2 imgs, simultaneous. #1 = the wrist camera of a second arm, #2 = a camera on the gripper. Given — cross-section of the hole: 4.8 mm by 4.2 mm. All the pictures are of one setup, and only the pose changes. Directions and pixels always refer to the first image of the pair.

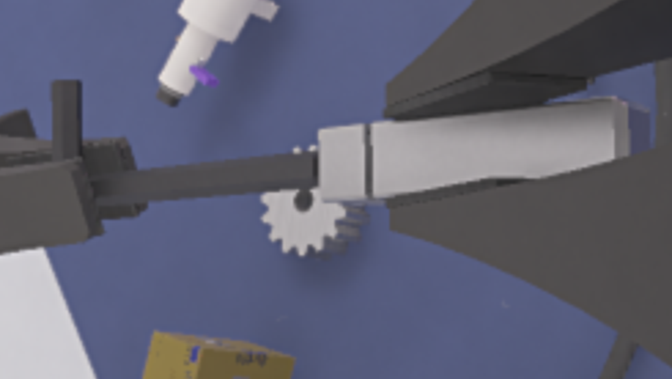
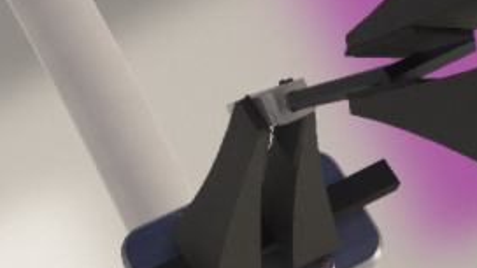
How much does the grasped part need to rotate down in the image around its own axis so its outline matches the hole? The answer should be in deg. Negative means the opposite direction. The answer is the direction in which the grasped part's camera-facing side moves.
0
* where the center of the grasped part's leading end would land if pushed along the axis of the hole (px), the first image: (339, 167)

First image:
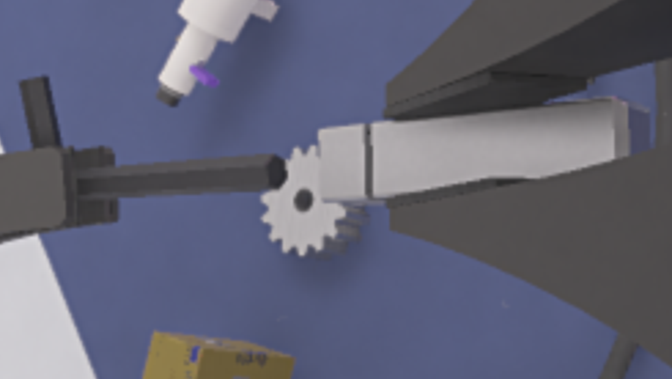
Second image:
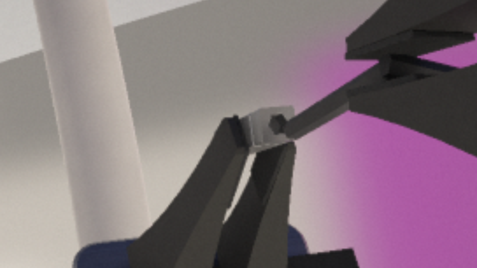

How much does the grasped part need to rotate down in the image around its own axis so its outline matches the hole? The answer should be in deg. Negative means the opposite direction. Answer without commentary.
-15
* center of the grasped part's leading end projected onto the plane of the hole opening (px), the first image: (326, 167)
